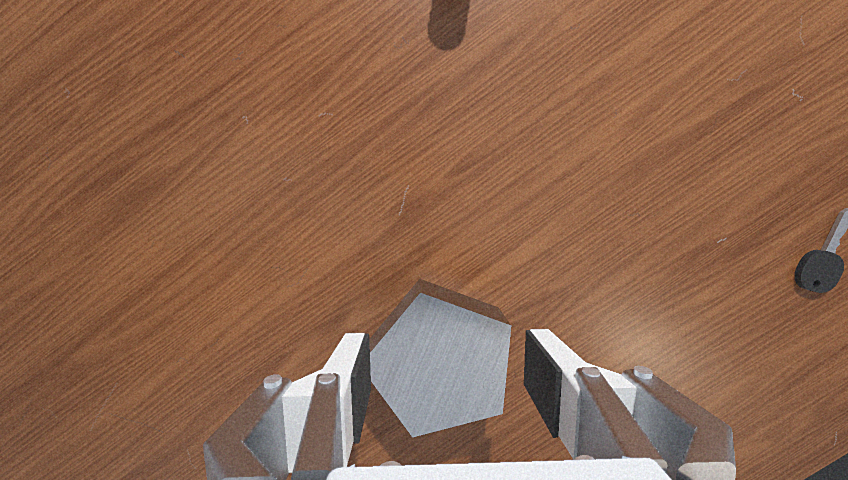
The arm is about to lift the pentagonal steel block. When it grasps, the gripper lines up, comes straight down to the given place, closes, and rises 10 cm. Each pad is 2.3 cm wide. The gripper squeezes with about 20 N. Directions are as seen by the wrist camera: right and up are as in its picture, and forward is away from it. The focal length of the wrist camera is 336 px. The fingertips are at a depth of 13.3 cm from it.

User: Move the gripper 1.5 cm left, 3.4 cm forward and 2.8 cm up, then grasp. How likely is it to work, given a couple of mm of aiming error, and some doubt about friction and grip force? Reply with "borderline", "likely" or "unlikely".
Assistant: unlikely

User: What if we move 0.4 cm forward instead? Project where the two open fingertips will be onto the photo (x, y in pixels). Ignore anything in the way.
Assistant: [372, 357] and [521, 353]

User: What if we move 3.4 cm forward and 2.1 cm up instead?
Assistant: [382, 294] and [504, 292]

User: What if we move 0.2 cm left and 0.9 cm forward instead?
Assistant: [367, 353] and [512, 350]

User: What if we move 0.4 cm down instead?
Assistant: [370, 370] and [524, 366]

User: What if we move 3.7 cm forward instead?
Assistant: [382, 334] and [502, 331]

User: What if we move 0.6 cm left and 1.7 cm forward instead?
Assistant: [362, 346] and [499, 343]
